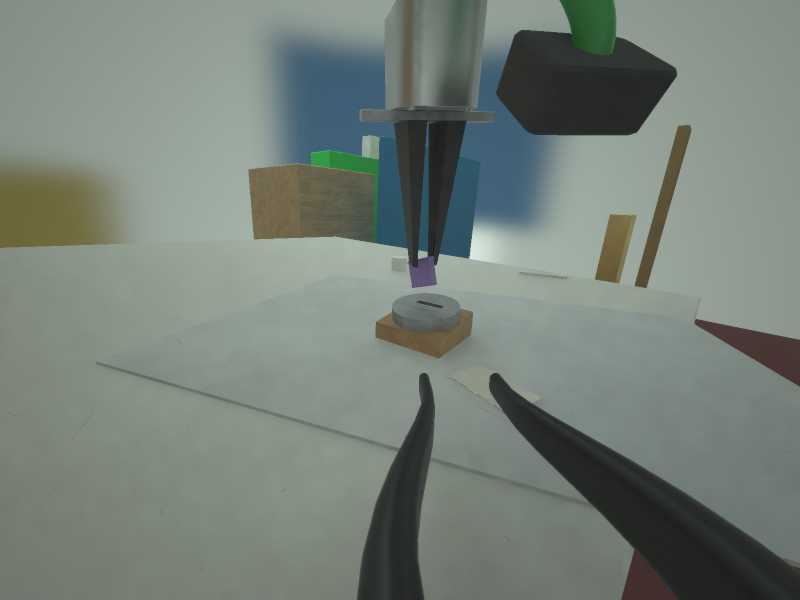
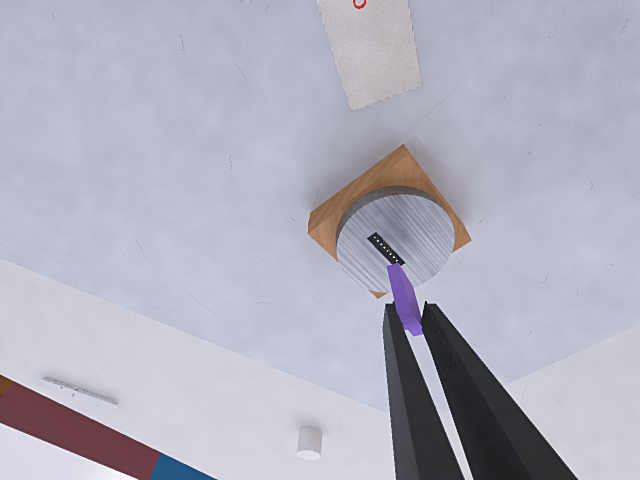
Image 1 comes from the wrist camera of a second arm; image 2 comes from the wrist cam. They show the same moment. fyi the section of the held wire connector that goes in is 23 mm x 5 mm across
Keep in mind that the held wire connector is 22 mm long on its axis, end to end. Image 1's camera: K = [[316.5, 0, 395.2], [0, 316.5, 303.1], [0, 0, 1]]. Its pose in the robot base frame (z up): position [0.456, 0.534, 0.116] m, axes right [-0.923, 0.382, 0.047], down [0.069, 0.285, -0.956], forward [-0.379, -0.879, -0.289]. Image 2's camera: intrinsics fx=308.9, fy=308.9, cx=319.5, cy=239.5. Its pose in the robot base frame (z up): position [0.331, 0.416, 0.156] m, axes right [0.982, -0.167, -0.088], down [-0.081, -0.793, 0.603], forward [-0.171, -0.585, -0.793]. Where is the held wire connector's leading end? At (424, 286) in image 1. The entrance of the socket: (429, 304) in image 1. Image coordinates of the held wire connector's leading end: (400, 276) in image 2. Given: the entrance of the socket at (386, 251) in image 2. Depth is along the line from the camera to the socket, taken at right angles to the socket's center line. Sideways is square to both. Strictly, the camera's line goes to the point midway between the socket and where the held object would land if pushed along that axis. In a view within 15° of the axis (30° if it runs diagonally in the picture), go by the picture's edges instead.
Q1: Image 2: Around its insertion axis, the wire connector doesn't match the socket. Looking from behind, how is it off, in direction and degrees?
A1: Clockwise by 13°
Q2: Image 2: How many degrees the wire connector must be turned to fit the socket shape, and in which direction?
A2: 13° counterclockwise
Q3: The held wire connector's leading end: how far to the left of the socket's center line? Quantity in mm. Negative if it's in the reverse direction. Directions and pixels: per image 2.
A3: -2.0
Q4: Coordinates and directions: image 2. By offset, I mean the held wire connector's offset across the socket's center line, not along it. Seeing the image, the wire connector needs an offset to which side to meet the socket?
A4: The left
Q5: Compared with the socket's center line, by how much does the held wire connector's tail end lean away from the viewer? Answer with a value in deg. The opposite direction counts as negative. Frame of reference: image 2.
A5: 20
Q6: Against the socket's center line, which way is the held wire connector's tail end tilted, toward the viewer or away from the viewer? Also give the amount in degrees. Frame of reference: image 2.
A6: Away, 20°
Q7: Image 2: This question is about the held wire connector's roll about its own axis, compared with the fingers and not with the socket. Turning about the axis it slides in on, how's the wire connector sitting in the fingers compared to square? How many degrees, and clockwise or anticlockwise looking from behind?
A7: 28 degrees anticlockwise
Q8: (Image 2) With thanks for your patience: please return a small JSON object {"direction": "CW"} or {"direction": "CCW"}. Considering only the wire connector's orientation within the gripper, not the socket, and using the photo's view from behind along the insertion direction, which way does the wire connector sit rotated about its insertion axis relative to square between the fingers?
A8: {"direction": "CCW"}
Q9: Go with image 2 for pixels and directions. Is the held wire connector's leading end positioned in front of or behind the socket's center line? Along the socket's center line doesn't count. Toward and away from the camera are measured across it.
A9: Behind
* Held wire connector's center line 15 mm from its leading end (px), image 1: (421, 267)
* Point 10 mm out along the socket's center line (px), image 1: (429, 292)
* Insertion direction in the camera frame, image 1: [0.03, 0.92, 0.39]
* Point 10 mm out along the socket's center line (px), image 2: (391, 264)
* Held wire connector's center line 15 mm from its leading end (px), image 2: (408, 309)
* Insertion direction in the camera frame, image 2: [-0.01, -0.53, 0.85]
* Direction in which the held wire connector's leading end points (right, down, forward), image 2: [-0.06, -0.79, 0.61]
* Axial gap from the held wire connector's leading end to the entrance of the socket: 14.2 mm
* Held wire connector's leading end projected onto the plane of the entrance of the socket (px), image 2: (393, 257)
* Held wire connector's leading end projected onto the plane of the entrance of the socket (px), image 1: (424, 303)
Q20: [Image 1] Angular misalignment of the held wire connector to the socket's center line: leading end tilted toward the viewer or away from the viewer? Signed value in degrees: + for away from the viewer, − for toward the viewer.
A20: -18
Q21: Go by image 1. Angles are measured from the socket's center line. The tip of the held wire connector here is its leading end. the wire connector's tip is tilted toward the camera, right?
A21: yes
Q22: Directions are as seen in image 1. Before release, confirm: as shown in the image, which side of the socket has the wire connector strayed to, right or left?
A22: Left
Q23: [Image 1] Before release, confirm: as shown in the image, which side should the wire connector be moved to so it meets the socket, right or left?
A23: Right
